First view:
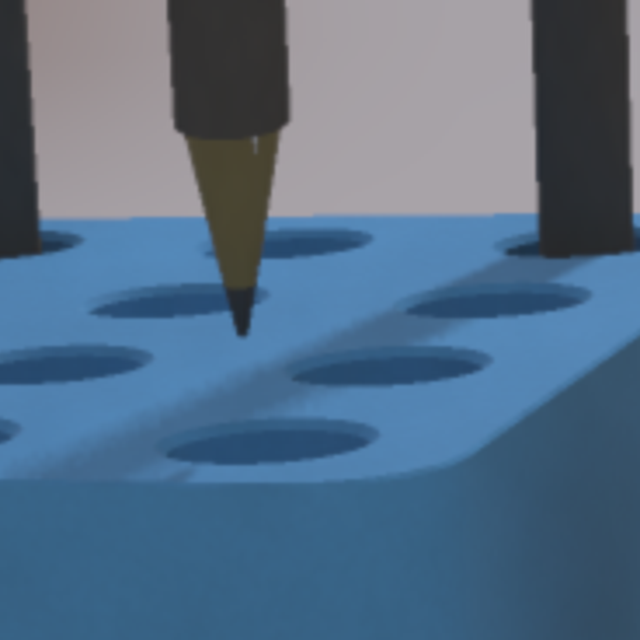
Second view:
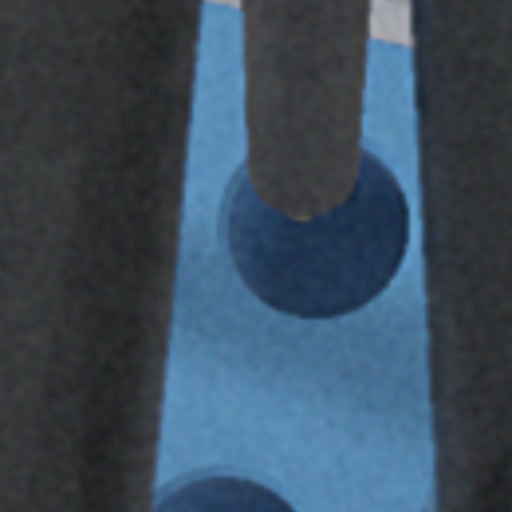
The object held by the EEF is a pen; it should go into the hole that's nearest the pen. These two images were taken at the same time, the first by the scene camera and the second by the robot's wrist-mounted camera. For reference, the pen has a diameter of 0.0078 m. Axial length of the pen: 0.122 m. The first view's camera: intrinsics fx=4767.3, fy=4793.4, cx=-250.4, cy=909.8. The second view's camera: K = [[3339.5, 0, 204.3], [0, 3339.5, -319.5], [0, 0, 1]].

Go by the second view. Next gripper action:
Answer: Tilt the pen's tail end 10° left, pivoting on its leading end. Then push it straight in.
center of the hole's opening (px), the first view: (266, 440)
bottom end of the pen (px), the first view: (242, 335)
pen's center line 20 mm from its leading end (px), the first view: (228, 47)
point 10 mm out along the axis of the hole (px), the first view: (259, 294)
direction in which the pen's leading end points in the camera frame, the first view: [0.09, 0.89, 0.44]
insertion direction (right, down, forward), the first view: [0.08, 0.96, 0.28]
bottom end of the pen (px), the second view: (301, 218)
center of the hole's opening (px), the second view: (316, 224)
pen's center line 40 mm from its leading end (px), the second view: (305, 50)
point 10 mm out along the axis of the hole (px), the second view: (294, 191)
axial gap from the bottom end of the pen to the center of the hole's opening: 7.3 mm
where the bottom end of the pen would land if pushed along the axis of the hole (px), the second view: (317, 241)
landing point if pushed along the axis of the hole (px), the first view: (248, 441)
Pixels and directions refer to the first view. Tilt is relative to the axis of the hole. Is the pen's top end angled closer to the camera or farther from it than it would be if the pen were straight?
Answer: It's angled closer to the camera.
